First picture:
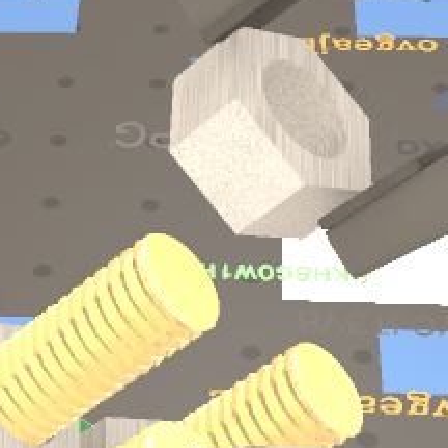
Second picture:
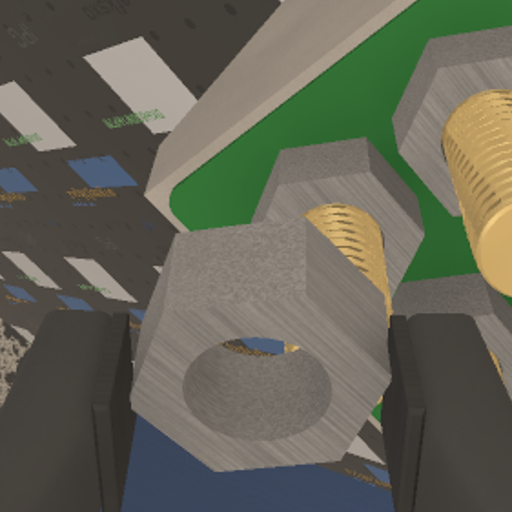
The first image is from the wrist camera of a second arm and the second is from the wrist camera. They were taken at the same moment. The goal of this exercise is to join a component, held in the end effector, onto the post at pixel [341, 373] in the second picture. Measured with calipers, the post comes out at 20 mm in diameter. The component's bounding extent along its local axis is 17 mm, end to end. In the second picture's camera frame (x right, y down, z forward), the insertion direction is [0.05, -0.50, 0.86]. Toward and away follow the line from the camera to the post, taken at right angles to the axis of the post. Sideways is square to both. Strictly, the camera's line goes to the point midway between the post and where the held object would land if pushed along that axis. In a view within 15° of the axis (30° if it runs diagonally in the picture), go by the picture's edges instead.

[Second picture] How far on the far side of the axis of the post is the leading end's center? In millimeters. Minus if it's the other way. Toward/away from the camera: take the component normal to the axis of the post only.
-21.2

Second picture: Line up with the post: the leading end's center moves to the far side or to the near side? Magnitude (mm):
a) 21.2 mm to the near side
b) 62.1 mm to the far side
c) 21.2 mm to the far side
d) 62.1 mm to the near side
c

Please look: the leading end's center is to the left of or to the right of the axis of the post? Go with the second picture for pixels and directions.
Left

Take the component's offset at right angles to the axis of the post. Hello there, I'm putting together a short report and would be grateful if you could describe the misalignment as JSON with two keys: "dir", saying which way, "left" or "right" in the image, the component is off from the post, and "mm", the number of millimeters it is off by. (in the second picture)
{"dir": "left", "mm": 12.9}

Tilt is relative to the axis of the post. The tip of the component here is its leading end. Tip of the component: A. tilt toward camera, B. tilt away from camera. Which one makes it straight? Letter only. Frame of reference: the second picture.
B

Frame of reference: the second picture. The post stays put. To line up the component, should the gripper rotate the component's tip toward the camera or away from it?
Rotate the tip 7.7° away from the camera.
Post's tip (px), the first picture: (183, 278)
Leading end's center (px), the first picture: (237, 160)
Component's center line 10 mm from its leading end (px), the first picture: (276, 130)
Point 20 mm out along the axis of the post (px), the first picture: (270, 215)
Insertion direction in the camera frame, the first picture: [-0.66, 0.51, 0.55]
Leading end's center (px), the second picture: (260, 307)
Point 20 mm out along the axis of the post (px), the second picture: (346, 455)
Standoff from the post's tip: 11.4 mm
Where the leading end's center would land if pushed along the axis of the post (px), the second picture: (263, 267)
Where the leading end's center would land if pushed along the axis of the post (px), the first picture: (190, 195)
